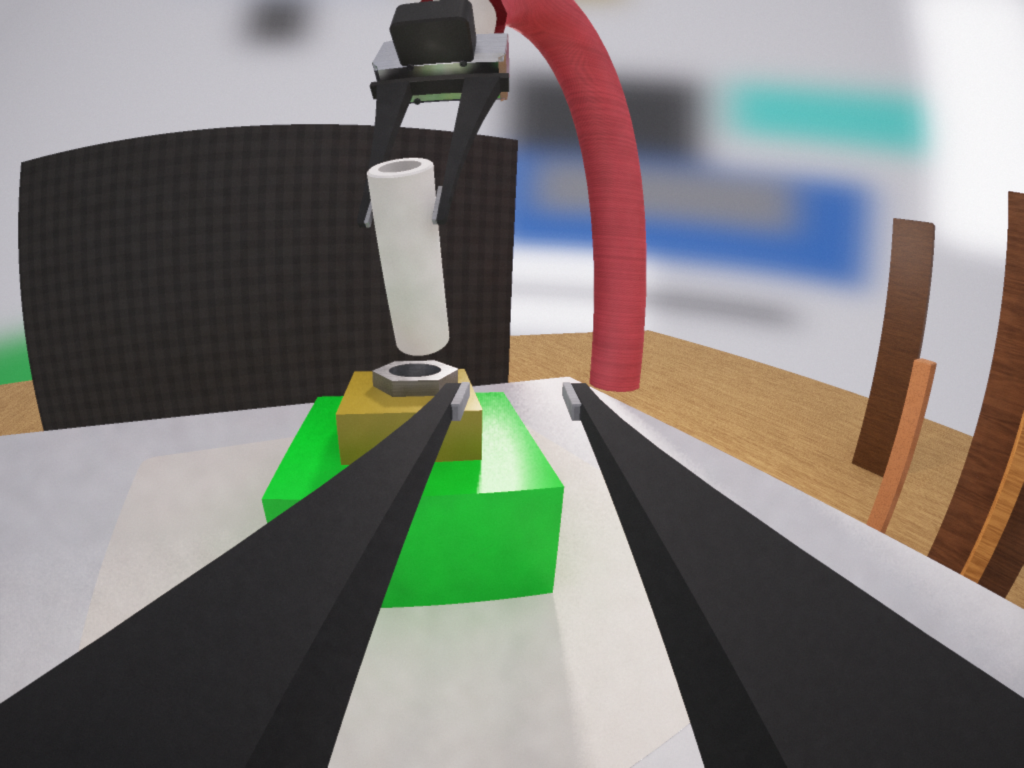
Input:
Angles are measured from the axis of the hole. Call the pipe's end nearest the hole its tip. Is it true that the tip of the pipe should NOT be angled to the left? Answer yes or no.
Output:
no

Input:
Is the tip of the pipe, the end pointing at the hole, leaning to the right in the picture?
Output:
Yes

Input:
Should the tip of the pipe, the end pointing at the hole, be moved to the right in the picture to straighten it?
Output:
No

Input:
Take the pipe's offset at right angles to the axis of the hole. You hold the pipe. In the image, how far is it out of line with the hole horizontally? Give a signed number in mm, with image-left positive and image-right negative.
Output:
-4.7 mm

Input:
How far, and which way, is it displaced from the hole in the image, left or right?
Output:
4.7 mm right

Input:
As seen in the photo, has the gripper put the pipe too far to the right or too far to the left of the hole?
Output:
It has put it too far to the right.

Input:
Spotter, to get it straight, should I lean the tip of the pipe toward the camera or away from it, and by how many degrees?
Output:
Toward the camera, 26°
